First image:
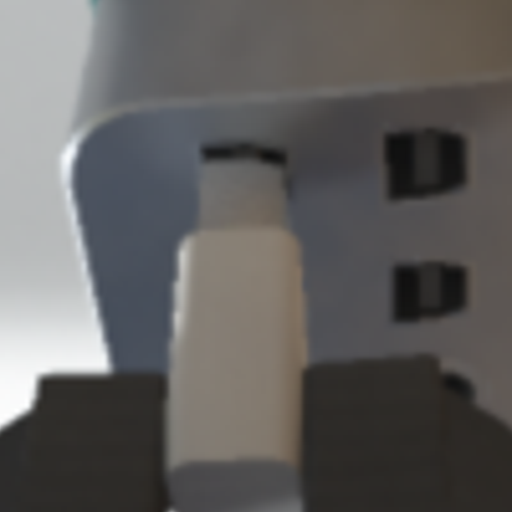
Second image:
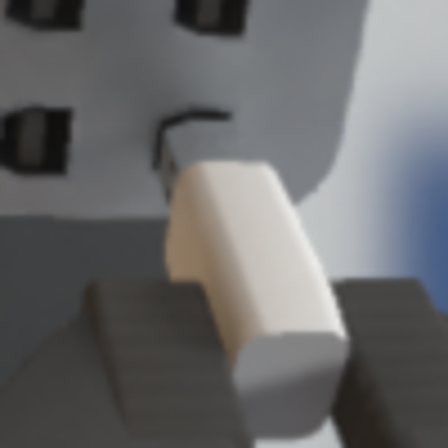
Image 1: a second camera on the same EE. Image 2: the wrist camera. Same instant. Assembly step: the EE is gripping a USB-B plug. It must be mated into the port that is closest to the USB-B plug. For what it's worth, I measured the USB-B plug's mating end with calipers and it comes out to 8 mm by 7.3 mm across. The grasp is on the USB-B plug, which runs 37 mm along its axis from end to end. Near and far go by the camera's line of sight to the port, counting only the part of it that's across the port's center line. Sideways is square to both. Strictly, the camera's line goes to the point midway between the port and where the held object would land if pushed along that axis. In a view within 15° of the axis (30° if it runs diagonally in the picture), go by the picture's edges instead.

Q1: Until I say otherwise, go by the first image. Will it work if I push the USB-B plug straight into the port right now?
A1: Yes. It's lined up and straight, so push it straight in.
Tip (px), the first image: (246, 191)
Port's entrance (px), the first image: (246, 178)
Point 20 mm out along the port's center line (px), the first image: (242, 327)
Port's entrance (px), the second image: (191, 145)
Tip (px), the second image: (194, 152)
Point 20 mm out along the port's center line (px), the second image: (233, 252)
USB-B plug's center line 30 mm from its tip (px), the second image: (263, 331)
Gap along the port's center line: 1.8 mm
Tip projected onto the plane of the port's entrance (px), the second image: (191, 144)
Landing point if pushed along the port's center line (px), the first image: (246, 179)
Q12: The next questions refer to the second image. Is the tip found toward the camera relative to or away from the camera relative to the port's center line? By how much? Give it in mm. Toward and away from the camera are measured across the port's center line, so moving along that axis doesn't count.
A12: Toward, 0.1 mm
